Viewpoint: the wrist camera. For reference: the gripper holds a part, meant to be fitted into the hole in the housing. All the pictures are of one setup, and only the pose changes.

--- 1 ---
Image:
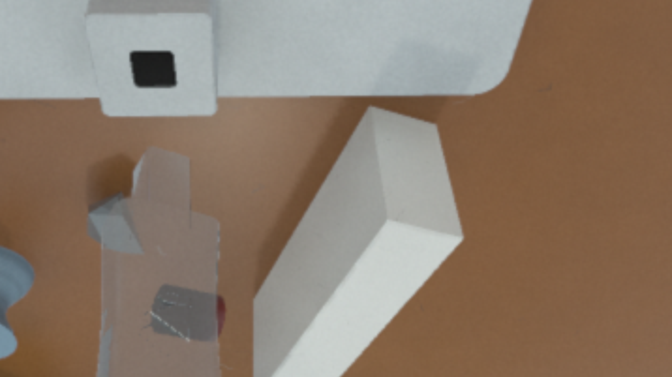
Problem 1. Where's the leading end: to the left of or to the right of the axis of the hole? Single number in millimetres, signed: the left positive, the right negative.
-3.4
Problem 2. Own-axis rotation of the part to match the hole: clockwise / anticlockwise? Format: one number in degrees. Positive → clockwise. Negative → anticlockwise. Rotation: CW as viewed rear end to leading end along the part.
-28
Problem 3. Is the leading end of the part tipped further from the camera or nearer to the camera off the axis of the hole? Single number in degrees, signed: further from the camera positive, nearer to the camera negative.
-5
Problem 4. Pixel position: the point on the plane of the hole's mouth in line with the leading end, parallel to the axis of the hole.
[172, 69]

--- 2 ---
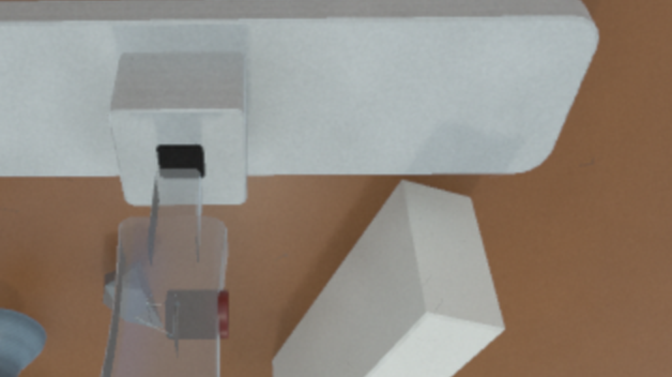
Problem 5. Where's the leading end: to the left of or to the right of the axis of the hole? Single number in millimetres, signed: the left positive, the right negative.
0.0
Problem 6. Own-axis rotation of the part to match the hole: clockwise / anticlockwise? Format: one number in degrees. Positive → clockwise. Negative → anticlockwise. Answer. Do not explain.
0
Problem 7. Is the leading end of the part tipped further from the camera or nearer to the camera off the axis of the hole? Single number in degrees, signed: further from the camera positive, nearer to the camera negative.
0
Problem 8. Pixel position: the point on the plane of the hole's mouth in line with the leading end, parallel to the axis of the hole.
[181, 161]

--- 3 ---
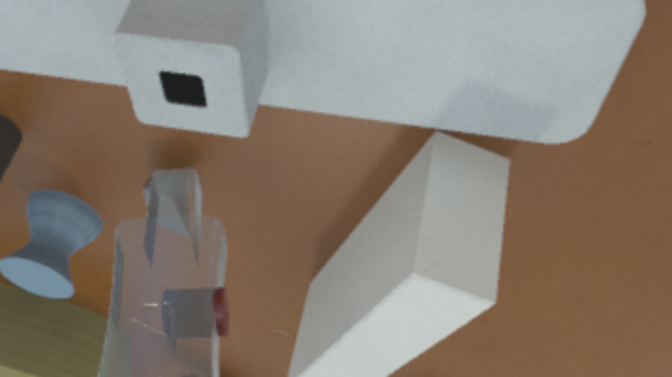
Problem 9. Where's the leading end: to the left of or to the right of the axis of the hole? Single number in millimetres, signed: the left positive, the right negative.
-4.9
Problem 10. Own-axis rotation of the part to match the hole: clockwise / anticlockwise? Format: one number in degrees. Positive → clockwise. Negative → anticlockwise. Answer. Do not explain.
2
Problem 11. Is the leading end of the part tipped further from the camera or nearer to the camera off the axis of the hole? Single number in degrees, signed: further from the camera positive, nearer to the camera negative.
13
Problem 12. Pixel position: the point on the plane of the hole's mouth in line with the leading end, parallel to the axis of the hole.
[207, 105]

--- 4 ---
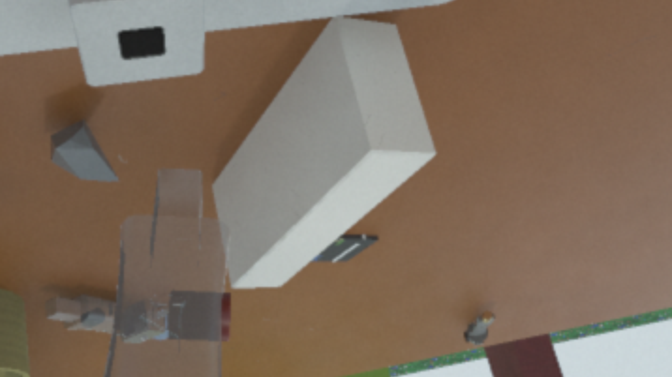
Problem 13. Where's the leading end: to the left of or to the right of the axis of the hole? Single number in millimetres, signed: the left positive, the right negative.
-2.5
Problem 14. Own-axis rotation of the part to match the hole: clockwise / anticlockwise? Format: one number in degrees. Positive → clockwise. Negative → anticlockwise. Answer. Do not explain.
-2
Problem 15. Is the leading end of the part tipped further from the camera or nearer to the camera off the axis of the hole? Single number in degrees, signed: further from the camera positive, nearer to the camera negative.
18
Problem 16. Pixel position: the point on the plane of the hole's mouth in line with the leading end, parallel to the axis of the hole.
[157, 51]

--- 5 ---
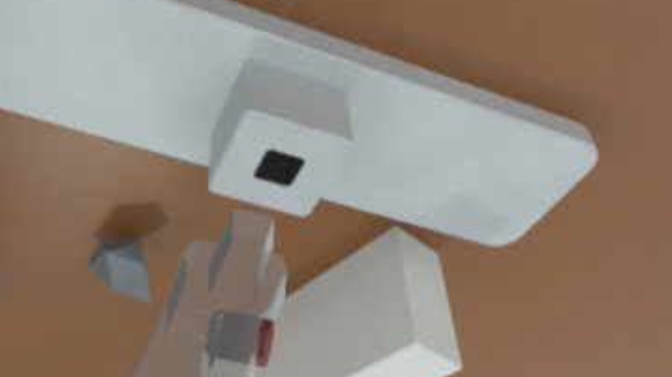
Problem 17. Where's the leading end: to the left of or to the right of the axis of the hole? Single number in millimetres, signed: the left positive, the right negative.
4.9
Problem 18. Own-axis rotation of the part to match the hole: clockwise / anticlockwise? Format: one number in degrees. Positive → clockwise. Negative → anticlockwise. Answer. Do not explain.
22
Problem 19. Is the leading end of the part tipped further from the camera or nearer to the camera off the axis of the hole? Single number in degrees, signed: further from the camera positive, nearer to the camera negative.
11
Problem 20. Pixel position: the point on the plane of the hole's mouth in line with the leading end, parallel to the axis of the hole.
[253, 160]

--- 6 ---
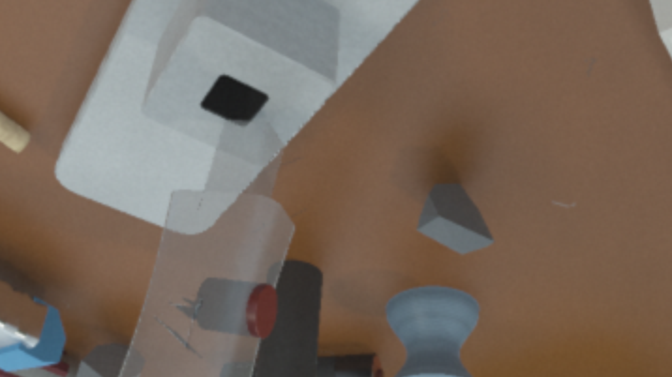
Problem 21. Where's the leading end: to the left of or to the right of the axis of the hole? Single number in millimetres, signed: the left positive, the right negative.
-3.7
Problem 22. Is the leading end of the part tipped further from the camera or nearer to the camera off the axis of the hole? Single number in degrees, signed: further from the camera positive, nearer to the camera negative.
-14
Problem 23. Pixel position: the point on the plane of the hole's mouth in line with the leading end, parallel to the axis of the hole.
[257, 113]

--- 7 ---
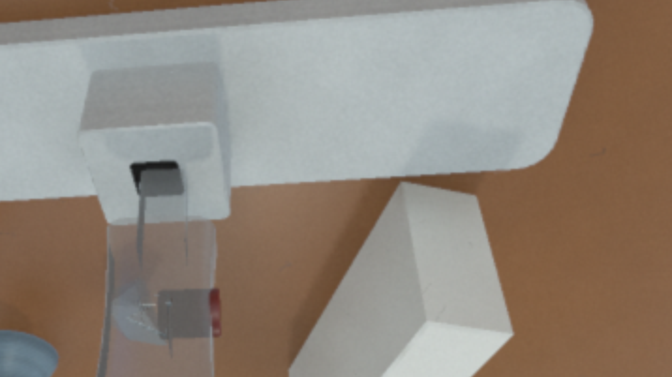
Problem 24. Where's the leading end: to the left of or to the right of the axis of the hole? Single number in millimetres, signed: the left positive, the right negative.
-1.4
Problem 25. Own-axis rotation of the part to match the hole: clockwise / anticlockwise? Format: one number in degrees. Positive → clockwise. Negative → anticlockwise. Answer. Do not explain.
-5
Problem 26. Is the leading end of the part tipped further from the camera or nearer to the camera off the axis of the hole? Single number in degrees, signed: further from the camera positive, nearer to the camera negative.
1
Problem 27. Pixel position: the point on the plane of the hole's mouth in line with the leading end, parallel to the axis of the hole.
[165, 183]

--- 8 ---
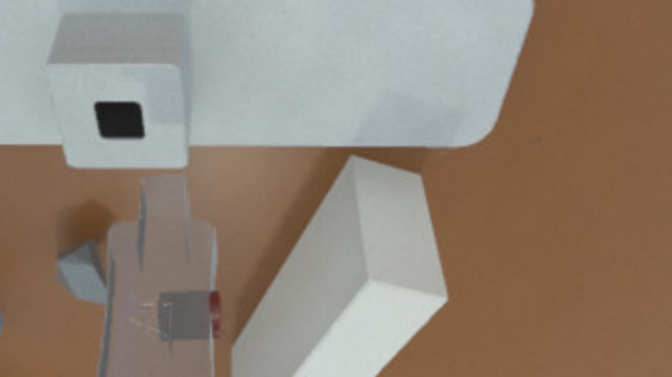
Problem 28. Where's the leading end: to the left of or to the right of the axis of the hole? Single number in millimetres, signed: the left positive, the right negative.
-9.3
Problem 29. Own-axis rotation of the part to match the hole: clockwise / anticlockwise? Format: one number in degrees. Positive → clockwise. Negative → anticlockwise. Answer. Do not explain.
1
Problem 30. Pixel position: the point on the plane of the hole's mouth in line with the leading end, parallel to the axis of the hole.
[170, 148]
